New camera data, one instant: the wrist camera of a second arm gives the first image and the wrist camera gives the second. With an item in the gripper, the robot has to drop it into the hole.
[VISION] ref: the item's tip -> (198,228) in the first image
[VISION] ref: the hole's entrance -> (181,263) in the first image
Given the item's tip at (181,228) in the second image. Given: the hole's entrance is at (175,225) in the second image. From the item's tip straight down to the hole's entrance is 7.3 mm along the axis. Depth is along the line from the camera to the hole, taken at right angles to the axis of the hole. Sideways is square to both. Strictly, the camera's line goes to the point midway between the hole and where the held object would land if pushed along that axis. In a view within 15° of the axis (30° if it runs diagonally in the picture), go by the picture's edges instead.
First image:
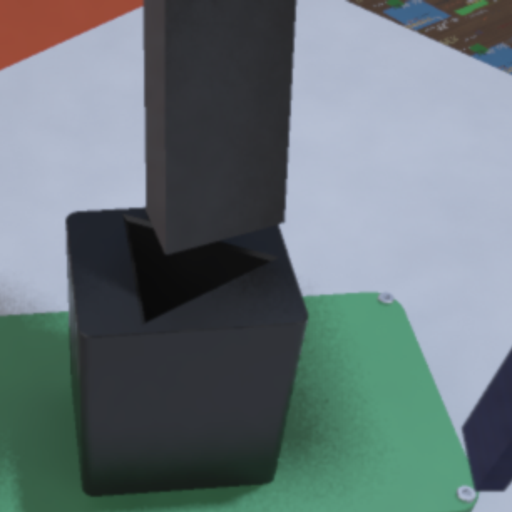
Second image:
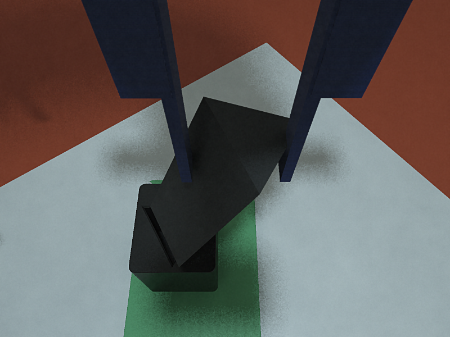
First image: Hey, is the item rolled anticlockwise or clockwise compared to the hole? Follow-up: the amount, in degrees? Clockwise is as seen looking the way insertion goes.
0°
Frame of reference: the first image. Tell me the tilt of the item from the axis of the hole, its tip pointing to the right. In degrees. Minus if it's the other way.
4
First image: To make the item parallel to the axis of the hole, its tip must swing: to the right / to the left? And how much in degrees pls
left, 4°
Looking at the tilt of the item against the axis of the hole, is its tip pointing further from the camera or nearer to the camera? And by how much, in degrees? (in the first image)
nearer, 21°
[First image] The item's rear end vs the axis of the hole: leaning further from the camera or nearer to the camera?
further
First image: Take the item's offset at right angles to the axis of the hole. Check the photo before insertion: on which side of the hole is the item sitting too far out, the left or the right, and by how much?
The right, 3.8 mm
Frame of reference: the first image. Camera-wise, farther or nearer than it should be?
Farther
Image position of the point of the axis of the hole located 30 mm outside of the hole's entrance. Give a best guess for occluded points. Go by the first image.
(188,166)
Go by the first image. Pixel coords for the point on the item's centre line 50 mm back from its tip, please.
(200,24)
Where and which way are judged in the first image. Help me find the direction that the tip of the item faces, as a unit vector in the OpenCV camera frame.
[0.04, 0.87, 0.49]
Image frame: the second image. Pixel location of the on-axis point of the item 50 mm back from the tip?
(207,196)
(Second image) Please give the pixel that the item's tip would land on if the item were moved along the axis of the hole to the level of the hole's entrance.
(182,232)
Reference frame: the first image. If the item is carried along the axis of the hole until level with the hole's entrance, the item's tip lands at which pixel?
(196,250)
